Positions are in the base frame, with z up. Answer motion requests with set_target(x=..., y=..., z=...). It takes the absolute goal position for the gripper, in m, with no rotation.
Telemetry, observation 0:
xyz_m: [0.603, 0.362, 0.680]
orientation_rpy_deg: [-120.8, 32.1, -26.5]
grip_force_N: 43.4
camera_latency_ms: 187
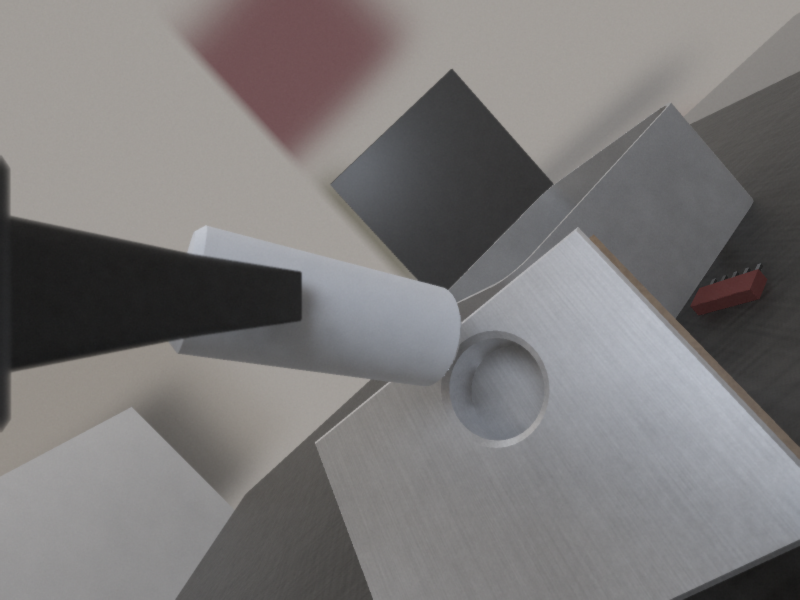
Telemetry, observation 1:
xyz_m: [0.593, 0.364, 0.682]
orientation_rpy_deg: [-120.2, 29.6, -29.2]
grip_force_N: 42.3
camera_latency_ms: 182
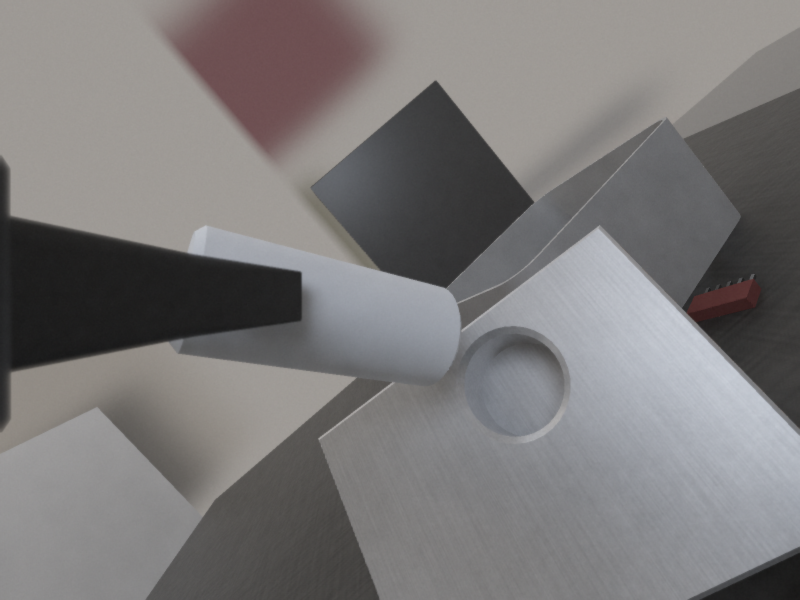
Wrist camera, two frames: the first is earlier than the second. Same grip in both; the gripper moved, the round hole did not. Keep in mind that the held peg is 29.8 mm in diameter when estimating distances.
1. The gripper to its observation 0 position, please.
set_target(x=0.603, y=0.362, z=0.680)

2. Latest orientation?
[-120.2, 29.6, -29.2]
